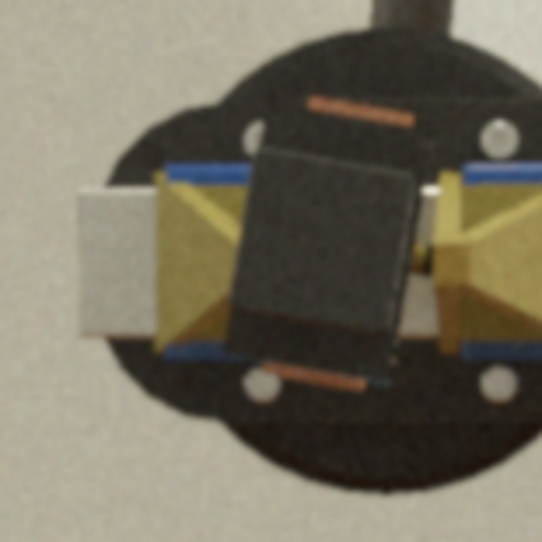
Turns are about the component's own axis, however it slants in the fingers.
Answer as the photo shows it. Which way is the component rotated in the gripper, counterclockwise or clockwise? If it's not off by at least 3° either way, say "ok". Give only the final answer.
Clockwise
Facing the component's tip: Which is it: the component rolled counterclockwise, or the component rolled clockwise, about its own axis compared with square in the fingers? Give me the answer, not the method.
Clockwise
